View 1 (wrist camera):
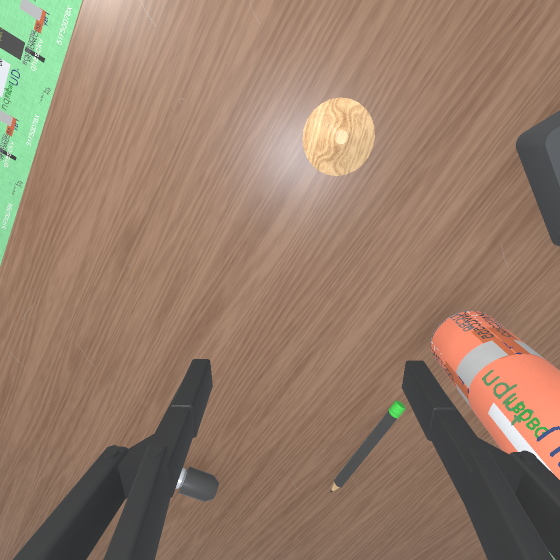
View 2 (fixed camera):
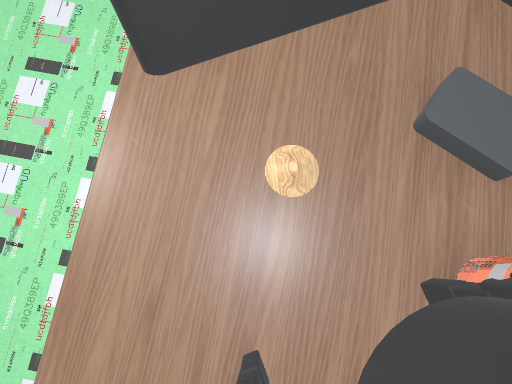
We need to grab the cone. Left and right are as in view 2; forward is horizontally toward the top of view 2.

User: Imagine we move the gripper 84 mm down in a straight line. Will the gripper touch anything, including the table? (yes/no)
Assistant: no
